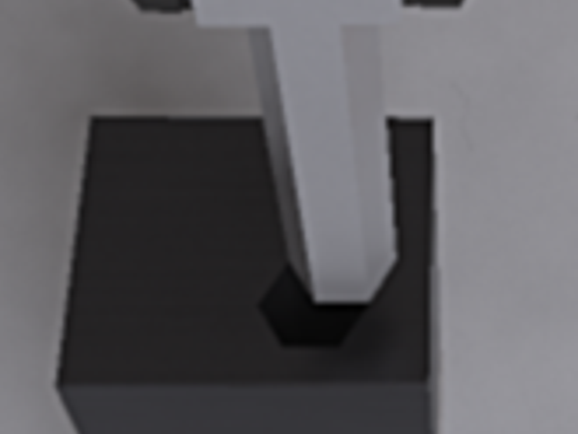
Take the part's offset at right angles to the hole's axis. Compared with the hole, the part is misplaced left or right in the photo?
Right
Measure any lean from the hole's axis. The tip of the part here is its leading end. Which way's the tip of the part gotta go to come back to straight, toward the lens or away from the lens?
Toward
